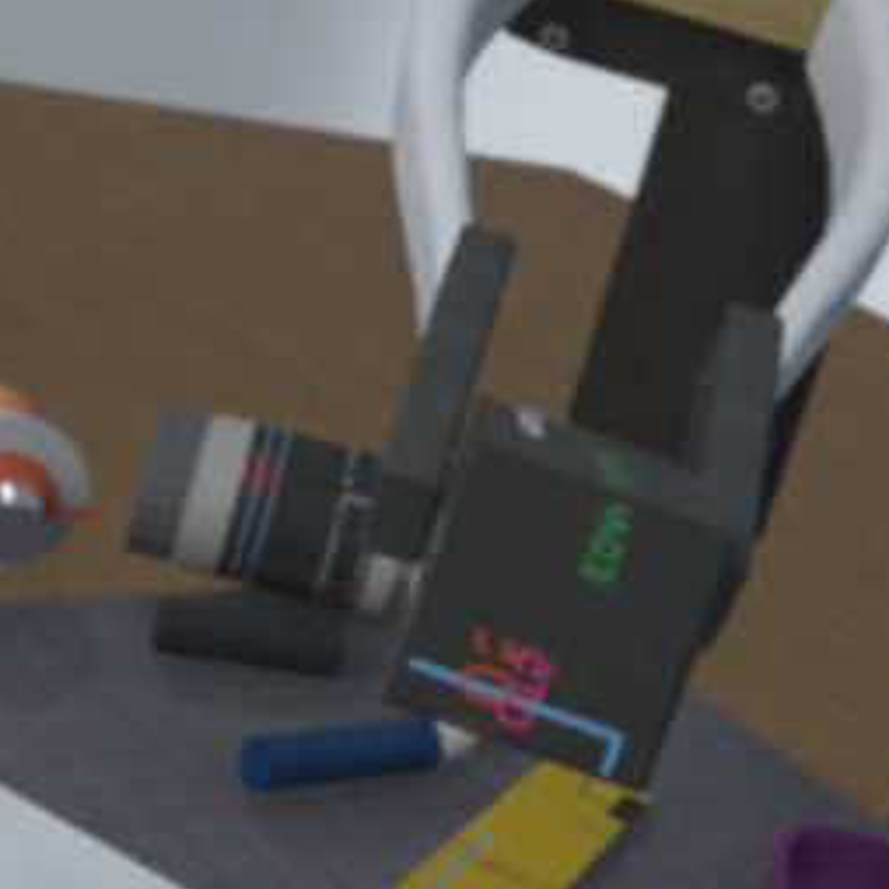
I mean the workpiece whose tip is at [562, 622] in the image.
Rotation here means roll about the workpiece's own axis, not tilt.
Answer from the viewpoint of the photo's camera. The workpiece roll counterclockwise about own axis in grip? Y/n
no
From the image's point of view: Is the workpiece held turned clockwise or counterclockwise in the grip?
clockwise
